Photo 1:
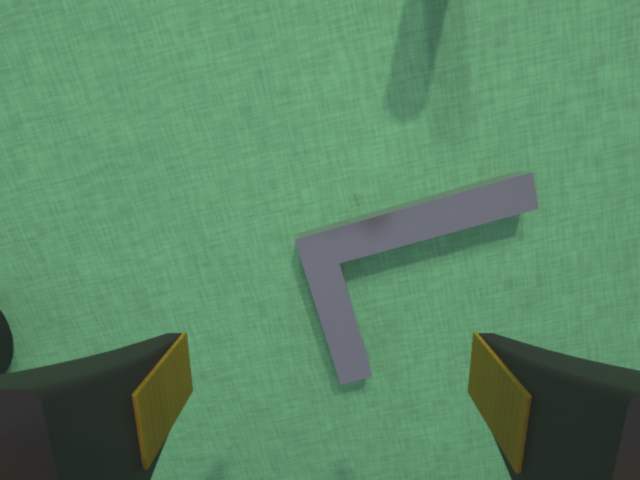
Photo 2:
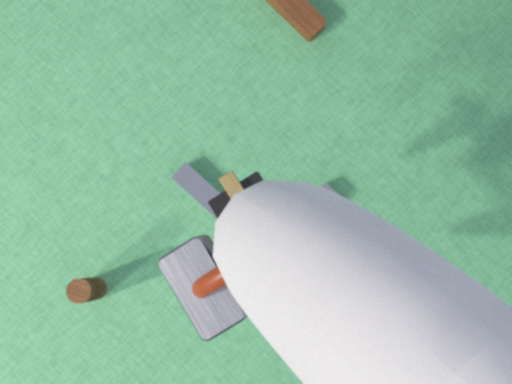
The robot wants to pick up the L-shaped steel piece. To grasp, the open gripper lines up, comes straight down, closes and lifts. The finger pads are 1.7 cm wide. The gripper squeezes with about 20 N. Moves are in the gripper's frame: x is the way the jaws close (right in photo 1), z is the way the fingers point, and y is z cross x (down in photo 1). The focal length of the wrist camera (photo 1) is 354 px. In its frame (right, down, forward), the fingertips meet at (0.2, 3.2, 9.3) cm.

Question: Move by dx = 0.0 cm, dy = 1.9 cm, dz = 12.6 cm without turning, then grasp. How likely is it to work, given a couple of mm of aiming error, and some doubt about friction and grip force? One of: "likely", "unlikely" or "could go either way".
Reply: could go either way

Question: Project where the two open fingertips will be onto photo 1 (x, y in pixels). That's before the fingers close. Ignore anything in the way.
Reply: (269, 276) and (386, 275)

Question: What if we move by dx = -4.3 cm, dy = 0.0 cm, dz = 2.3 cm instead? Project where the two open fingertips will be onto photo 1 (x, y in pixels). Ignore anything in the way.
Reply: (87, 322) and (308, 322)

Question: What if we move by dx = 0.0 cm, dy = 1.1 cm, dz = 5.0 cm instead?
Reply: (239, 317) and (419, 317)
